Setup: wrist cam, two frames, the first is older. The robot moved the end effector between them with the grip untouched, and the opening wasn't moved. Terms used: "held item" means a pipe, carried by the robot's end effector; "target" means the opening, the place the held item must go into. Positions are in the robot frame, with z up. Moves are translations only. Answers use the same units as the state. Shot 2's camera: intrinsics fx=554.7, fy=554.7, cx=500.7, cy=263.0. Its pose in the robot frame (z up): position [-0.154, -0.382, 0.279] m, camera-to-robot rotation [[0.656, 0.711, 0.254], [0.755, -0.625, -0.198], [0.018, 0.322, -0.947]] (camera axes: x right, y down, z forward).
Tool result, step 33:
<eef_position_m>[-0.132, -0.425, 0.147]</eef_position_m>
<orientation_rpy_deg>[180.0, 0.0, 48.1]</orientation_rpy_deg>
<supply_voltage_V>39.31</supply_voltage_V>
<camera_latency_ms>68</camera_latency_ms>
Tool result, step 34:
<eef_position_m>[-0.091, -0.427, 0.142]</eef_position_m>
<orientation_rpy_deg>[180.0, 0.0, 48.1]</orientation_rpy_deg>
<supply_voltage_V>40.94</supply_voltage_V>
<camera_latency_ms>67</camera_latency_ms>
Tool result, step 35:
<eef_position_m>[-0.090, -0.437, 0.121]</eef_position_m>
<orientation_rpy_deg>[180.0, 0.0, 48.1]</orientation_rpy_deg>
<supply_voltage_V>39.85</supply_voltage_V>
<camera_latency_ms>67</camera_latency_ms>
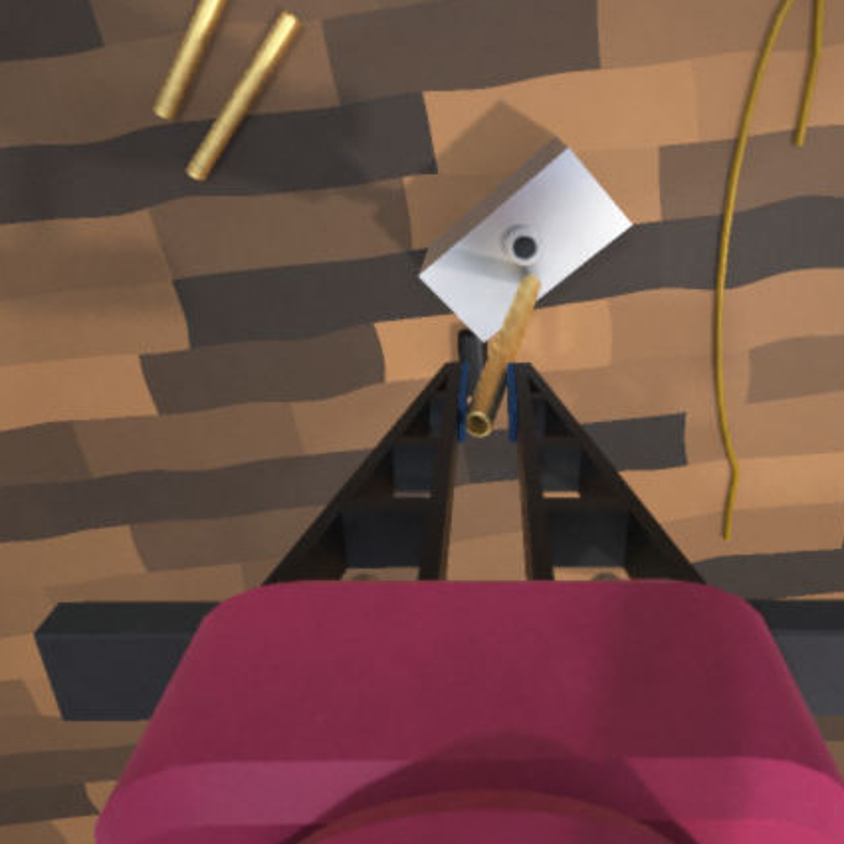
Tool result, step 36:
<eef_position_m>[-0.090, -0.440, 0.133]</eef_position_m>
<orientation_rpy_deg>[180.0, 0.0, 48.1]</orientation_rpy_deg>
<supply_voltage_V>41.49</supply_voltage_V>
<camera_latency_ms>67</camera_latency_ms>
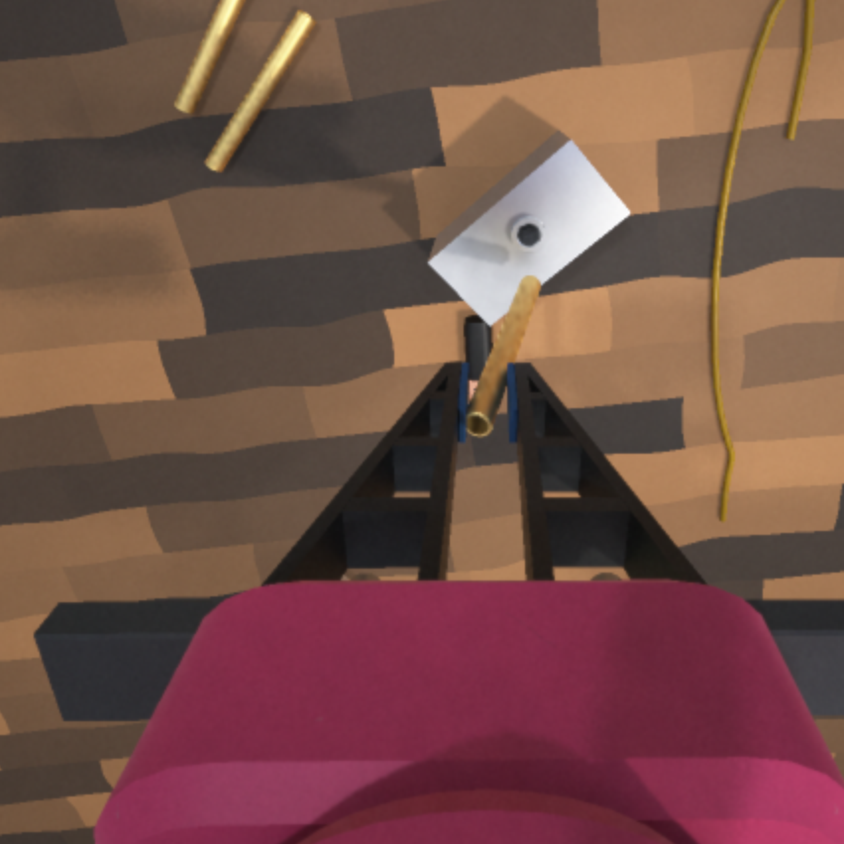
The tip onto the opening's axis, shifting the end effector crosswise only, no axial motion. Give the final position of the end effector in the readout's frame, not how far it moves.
[-0.102, -0.430, 0.133]

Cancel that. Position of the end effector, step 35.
[-0.090, -0.437, 0.121]

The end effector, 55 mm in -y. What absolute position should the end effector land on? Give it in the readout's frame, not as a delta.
[-0.090, -0.495, 0.133]
